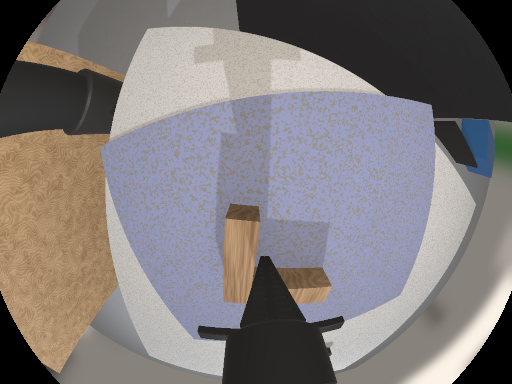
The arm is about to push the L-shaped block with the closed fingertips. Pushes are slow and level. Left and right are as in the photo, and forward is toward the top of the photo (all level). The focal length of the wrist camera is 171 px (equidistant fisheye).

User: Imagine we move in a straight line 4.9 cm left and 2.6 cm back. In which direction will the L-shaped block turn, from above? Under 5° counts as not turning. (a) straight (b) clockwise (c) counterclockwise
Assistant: c
